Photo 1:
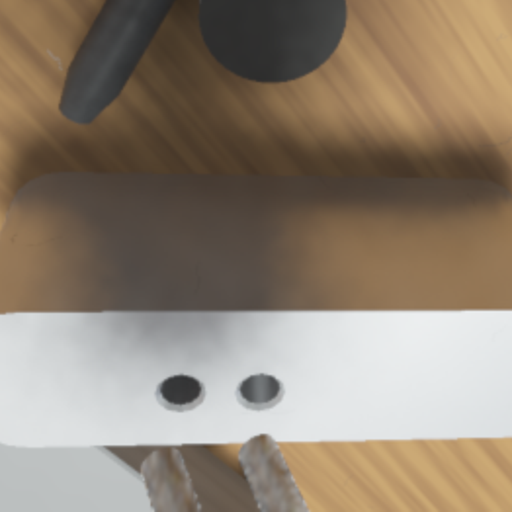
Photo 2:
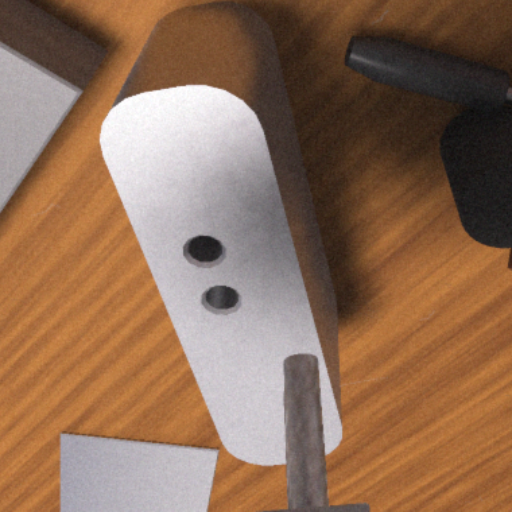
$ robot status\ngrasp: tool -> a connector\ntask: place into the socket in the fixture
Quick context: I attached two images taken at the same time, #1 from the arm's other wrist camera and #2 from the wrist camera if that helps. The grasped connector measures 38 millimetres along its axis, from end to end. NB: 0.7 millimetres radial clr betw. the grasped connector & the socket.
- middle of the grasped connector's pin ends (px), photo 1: [210, 456]
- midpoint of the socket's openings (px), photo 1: [220, 393]
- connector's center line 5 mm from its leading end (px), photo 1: [224, 491]
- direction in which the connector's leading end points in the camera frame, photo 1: [-0.41, -0.40, 0.82]
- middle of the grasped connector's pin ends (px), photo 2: [300, 376]
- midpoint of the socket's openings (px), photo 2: [213, 276]
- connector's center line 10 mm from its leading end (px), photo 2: [304, 451]
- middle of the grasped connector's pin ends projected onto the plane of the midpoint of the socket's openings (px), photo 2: [302, 256]
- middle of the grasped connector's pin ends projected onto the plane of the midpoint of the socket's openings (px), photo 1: [212, 306]
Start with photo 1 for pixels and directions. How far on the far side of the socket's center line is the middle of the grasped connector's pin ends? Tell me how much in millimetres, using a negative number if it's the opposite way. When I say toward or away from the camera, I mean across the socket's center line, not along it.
-16.8
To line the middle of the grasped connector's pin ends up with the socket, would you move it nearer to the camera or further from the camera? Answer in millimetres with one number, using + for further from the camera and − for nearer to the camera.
16.8
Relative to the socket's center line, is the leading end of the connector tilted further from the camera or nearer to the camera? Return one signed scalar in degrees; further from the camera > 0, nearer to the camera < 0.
0
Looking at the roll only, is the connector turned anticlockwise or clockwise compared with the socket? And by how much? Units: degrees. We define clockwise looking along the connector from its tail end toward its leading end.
clockwise, 12°
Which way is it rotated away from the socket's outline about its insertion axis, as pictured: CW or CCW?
CW
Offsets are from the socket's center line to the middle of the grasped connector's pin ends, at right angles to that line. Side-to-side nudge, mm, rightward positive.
1.3 mm
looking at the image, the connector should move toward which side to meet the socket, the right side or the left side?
the right side
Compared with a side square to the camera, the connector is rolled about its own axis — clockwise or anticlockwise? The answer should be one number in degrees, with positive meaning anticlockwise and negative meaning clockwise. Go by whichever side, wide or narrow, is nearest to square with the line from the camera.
-28
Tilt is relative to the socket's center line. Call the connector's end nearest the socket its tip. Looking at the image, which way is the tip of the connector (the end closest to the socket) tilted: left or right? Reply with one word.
left
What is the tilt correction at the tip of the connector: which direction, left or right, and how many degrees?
Right, 19°
